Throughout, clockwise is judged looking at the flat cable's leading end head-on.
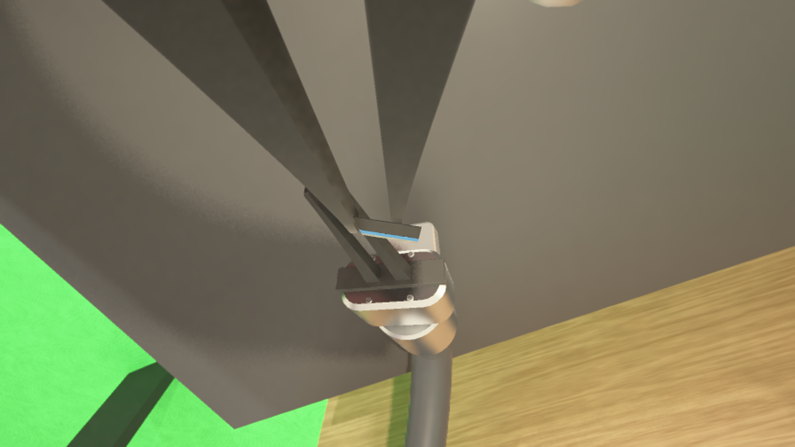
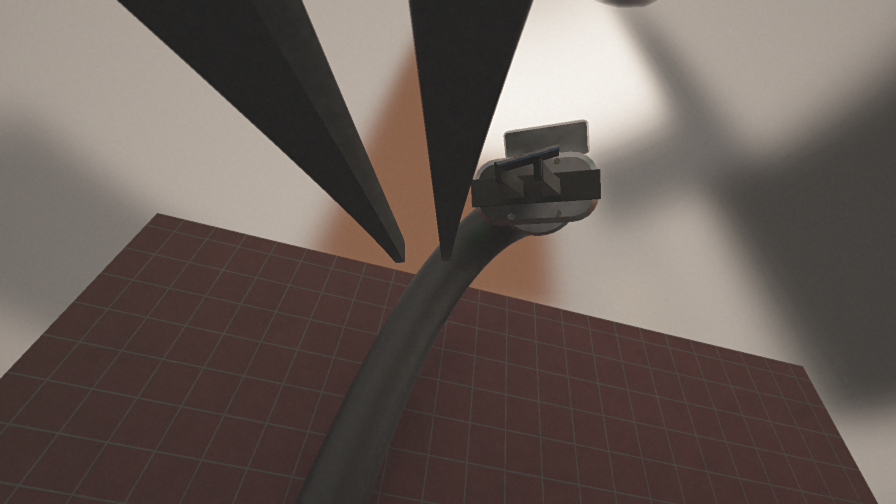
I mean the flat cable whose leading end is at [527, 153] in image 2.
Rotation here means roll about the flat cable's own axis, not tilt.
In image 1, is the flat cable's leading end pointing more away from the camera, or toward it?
Away
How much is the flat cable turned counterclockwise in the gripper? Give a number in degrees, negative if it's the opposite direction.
11
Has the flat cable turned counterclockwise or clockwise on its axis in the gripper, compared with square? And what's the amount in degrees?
Counterclockwise, 11°
